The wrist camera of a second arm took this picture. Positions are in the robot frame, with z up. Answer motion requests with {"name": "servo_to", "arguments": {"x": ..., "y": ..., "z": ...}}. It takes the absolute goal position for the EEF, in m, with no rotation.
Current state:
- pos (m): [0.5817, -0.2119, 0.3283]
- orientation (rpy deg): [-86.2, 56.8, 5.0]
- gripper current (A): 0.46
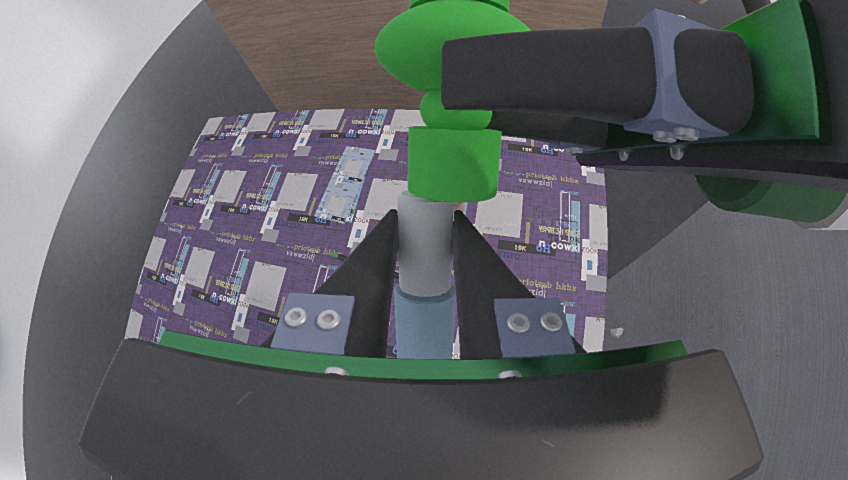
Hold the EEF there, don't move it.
{"name": "servo_to", "arguments": {"x": 0.5817, "y": -0.2119, "z": 0.3283}}
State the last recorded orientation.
[-86.2, 56.8, 5.0]
